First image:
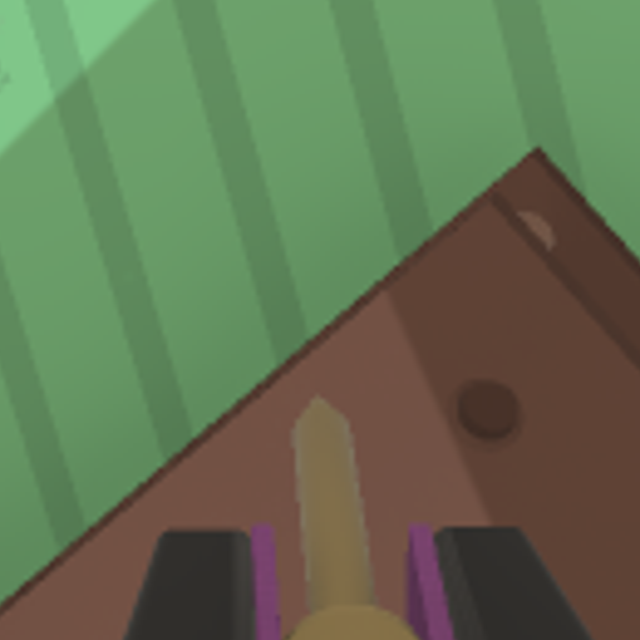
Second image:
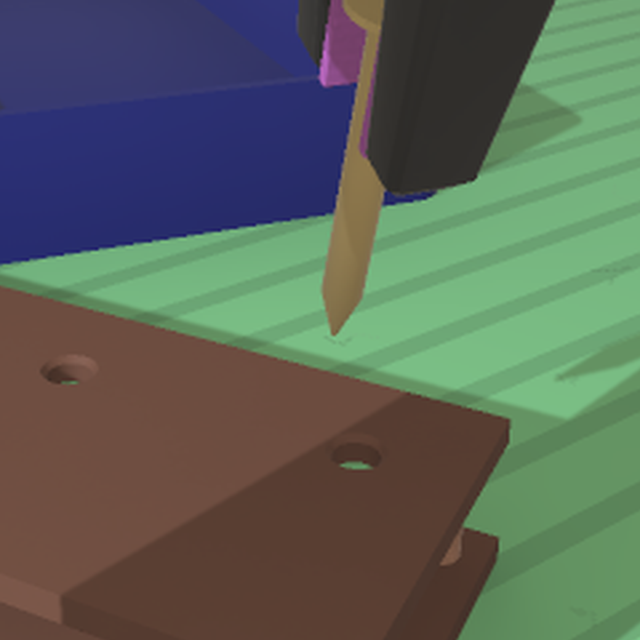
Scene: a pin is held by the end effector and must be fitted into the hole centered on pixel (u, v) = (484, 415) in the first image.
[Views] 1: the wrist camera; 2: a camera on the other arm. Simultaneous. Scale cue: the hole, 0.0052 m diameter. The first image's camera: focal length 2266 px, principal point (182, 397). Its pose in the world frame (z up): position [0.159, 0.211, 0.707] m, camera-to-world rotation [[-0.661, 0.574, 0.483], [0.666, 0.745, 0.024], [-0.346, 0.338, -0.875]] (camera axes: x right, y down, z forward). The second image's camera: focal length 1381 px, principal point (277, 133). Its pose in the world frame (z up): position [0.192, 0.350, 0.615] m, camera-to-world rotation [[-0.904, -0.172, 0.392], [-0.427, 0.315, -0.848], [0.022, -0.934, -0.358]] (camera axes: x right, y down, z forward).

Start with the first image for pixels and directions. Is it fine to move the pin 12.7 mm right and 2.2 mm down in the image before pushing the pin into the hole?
Not yet. Tilt the pin's rear end 20° left, pivoting on its tip. Then make that move, and guide it straight in.
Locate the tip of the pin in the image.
(317, 400)
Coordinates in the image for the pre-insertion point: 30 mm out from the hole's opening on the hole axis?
(390, 557)
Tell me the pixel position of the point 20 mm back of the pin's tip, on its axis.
(330, 504)
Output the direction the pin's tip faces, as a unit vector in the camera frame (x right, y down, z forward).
[0.01, -0.39, 0.92]
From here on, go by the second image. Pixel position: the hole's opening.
(356, 450)
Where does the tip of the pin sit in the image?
(334, 333)
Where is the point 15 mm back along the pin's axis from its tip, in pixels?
(352, 239)
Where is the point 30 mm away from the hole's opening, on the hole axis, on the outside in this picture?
(369, 190)
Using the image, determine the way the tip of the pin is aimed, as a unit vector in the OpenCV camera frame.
[-0.10, 0.76, 0.65]
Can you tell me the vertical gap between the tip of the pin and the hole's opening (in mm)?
6.9
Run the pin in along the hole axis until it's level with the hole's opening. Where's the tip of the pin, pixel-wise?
(331, 386)
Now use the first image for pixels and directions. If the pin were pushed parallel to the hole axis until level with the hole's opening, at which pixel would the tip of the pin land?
(341, 372)
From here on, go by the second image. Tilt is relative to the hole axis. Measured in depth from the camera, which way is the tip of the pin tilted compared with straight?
Away from the camera
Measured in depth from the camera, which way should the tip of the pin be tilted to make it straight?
Toward the camera
